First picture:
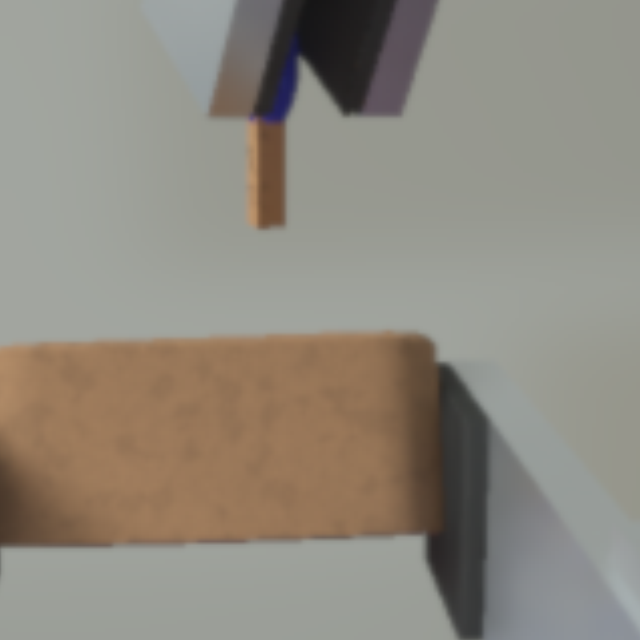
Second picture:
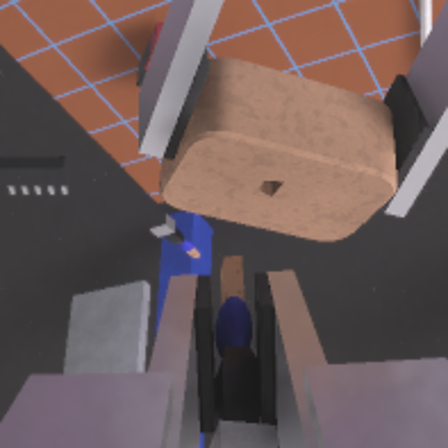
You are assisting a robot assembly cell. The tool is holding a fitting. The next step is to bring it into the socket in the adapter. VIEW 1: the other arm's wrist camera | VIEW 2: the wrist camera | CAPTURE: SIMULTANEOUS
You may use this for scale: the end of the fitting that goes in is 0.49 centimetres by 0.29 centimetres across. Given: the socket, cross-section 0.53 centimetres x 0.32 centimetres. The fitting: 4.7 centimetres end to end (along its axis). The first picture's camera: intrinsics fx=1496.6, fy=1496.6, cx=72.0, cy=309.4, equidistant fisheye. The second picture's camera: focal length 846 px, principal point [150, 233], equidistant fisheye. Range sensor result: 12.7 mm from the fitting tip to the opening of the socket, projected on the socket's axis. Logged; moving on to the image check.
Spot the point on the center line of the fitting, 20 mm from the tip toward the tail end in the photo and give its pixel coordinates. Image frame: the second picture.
[234, 355]

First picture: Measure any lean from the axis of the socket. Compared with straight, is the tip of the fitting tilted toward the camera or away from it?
The tip is tilted 19° away from the camera.

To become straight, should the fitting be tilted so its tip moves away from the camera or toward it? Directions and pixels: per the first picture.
It should be tilted so its tip moves toward the camera.

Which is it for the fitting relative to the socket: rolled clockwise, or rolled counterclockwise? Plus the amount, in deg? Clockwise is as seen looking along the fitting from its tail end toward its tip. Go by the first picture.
Unclear from this view: somewhere between 10 degrees clockwise and 21 degrees counterclockwise. A closer look or another angle would help.

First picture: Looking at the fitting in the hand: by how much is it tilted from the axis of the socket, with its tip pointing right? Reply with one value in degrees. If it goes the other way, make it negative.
-3

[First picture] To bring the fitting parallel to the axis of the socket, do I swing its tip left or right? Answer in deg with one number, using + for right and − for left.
3

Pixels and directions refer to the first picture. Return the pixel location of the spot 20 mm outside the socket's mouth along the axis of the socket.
[220, 132]

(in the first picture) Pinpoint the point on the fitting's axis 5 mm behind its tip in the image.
[267, 171]

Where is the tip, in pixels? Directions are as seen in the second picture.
[230, 264]

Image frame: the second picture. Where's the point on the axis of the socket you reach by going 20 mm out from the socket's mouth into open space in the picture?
[266, 293]

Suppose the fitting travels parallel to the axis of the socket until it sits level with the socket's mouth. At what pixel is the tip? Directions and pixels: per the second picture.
[234, 199]

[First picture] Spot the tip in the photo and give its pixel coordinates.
[267, 226]

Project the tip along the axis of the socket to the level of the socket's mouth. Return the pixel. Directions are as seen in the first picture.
[273, 363]

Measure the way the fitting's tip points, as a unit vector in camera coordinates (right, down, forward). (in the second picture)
[0.04, -0.68, 0.73]

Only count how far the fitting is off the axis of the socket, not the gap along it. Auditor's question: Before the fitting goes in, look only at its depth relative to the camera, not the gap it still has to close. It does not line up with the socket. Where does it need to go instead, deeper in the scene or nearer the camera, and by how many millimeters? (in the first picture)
Nearer the camera, 6.6 mm

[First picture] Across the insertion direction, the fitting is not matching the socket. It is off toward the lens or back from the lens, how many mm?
Back from the lens, 6.6 mm.

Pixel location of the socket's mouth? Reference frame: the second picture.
[269, 187]

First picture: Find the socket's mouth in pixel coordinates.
[229, 355]
